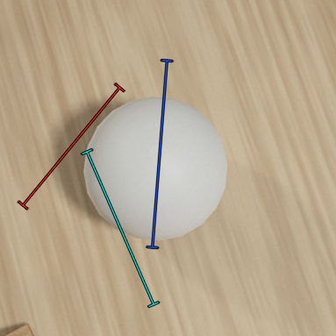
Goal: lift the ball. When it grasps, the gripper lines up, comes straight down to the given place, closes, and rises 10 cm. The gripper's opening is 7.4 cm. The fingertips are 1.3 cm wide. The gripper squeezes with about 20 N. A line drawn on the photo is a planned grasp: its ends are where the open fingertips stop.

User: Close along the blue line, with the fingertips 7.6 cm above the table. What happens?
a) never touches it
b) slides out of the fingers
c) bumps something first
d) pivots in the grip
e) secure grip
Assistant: a
